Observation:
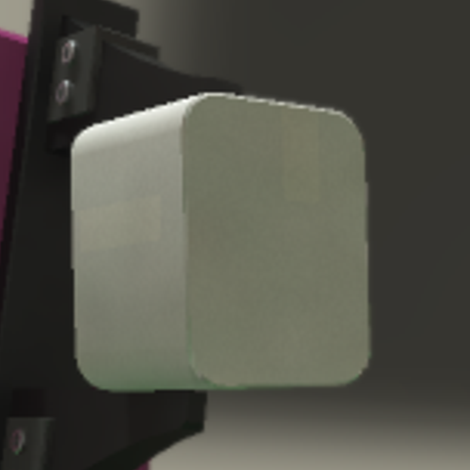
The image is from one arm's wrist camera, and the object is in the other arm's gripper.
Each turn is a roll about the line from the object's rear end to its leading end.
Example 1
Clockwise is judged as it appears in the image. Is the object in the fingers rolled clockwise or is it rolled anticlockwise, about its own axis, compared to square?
anticlockwise
